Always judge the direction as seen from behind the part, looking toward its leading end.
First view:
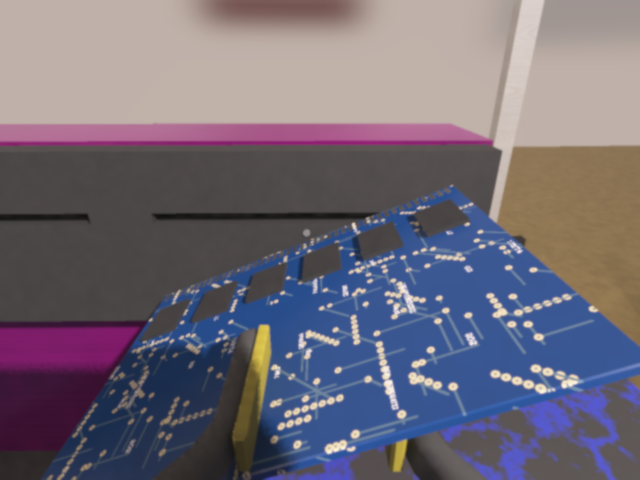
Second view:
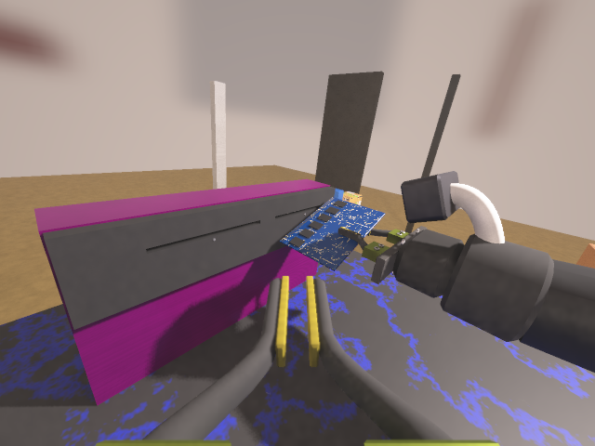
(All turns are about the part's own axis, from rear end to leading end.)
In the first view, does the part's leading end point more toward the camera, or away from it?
away
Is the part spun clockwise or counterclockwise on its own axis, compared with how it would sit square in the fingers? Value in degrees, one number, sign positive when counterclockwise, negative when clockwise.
+23
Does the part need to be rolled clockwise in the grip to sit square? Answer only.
yes
